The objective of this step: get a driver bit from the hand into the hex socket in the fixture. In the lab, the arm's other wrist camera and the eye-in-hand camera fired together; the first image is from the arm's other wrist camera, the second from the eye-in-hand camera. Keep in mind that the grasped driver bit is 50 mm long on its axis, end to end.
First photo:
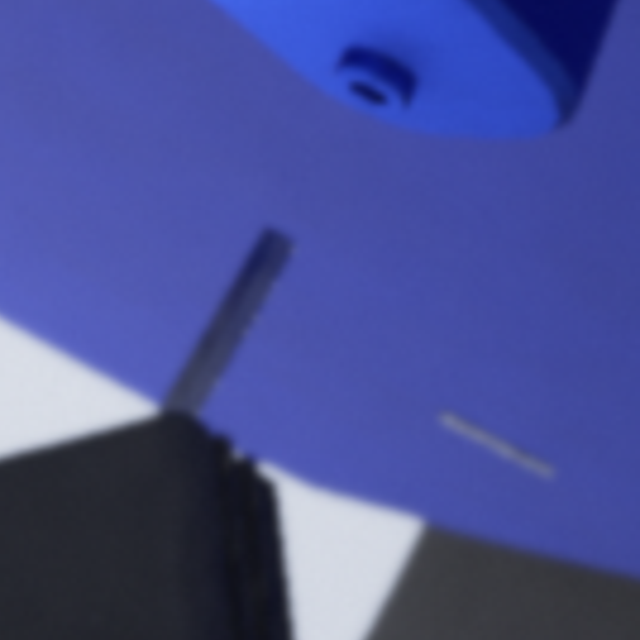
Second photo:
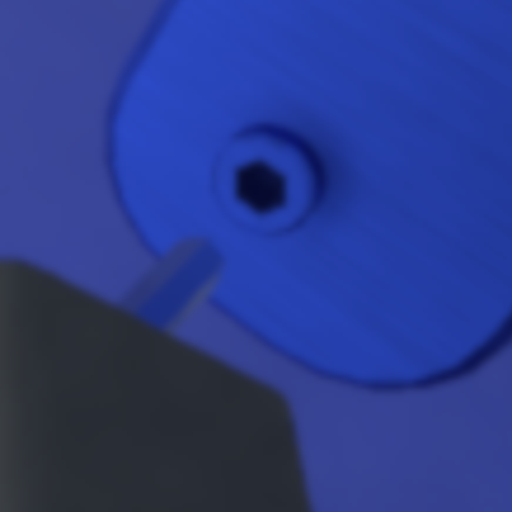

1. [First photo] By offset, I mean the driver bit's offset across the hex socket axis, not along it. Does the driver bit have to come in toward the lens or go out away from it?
out
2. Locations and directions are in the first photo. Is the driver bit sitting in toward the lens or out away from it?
in
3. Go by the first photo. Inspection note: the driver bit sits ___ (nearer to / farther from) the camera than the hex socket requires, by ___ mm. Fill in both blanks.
Nearer to, 2.0 mm
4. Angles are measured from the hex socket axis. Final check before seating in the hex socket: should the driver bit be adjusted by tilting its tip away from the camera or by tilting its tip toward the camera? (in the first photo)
It should be adjusted by tilting its tip 2° toward the camera.
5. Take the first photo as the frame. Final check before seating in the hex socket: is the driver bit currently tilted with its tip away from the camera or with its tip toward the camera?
It is tilted with its tip 2° away from the camera.
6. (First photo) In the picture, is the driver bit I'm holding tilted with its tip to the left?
No
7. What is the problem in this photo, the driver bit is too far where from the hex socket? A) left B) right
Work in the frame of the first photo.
A
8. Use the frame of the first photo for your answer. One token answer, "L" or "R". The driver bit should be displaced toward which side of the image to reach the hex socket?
R
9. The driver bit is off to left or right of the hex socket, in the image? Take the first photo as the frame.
Left
